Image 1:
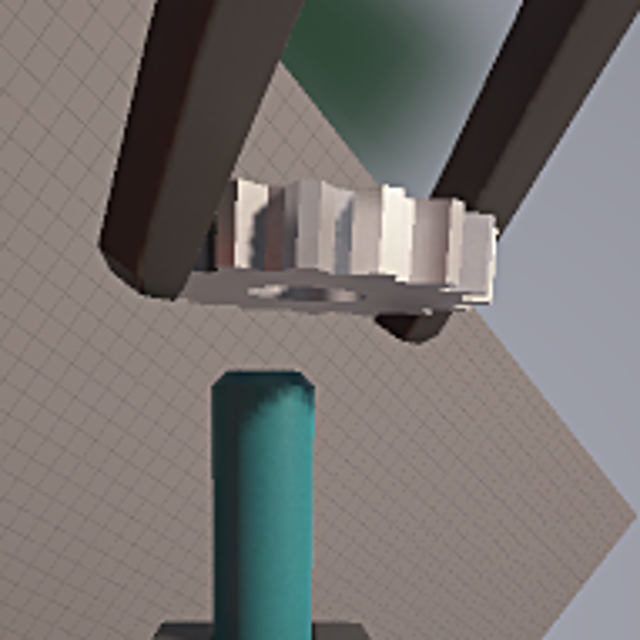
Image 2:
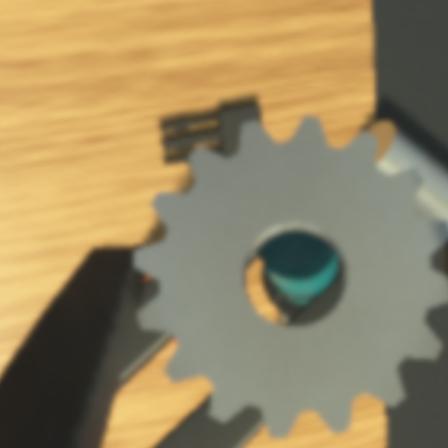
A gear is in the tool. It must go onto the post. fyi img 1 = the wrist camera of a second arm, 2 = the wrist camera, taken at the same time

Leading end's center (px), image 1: (308, 294)
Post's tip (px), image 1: (263, 371)
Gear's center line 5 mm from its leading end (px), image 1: (310, 246)
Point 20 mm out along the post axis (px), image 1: (264, 182)
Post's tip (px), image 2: (295, 237)
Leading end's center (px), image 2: (295, 278)
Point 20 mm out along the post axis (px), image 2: (290, 215)
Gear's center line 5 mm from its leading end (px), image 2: (295, 275)
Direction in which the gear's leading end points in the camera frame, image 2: [0.01, 0.11, 0.99]
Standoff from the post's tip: 7.9 mm
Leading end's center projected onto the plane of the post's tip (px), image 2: (297, 283)
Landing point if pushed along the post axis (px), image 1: (307, 370)
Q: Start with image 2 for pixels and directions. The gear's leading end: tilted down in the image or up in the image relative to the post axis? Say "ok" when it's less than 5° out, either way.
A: ok
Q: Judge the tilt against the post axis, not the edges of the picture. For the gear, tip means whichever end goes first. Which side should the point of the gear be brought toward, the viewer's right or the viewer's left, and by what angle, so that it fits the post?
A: The viewer's right, 2°
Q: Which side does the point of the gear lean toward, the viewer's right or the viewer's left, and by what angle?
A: The viewer's left, 2°
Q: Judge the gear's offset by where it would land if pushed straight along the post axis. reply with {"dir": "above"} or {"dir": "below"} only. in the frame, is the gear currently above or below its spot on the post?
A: {"dir": "below"}
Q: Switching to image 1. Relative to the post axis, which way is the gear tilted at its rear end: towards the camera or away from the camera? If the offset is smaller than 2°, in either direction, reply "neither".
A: neither
